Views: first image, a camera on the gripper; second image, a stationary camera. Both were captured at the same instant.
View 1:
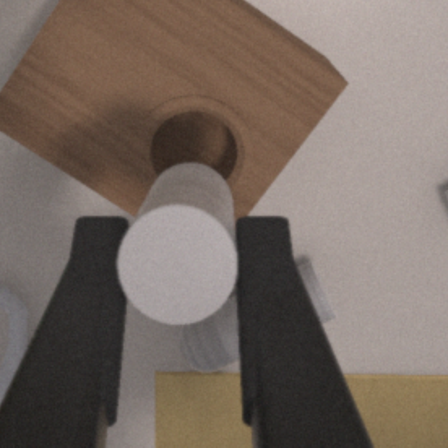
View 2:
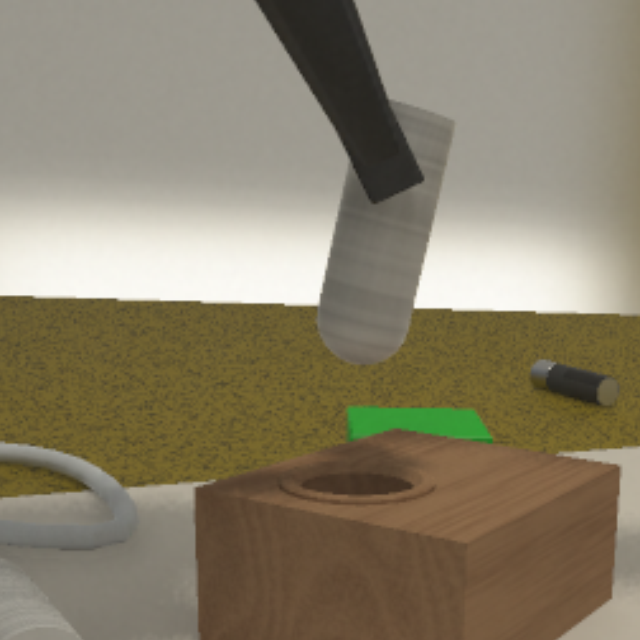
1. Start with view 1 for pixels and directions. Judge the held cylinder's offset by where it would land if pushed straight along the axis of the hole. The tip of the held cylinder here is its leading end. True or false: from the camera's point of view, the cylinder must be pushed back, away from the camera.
False
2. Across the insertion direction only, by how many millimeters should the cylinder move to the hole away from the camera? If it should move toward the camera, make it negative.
-1.0 mm
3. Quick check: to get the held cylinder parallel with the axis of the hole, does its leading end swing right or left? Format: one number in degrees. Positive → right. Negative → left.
-2
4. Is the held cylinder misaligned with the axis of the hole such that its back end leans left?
Yes
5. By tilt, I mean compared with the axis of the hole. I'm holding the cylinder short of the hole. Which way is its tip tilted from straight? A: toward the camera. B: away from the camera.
B
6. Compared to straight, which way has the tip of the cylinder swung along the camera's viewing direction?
Away from the camera
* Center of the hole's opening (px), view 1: [193, 155]
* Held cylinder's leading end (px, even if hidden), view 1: [192, 196]
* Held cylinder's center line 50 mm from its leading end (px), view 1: [178, 261]
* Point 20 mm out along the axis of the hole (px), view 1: [192, 184]
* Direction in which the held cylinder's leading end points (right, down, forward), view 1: [0.04, 0.00, 1.00]
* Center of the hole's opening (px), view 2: [357, 478]
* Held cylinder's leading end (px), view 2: [353, 362]
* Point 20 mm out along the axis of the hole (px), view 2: [358, 385]
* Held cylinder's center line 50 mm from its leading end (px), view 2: [407, 118]
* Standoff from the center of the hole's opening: 24.8 mm
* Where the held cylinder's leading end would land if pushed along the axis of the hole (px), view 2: [353, 478]
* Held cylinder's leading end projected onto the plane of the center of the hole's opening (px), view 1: [193, 159]
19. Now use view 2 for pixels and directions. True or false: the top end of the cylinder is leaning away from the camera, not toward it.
True
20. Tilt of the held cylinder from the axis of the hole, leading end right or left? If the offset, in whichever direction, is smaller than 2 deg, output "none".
Left
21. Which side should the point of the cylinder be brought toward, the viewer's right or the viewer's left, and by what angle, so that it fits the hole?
The viewer's right, 12°
